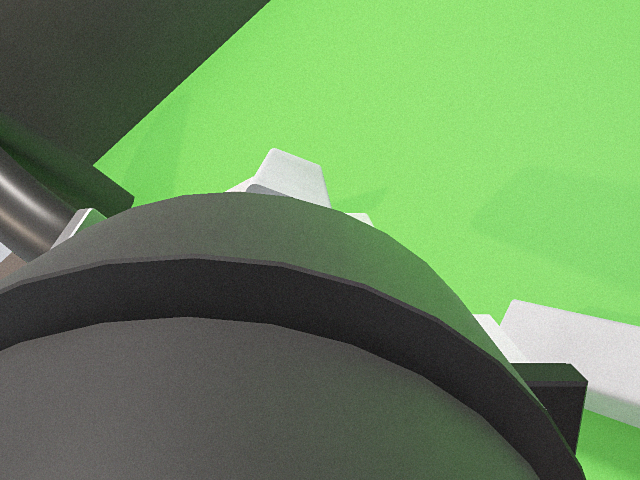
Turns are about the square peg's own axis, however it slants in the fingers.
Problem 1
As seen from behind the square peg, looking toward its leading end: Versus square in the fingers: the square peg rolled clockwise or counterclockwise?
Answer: Clockwise

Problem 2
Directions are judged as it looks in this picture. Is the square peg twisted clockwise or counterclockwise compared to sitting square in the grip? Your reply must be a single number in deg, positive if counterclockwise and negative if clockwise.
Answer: -20

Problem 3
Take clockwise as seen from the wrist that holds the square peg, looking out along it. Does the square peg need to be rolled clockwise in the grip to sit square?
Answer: No
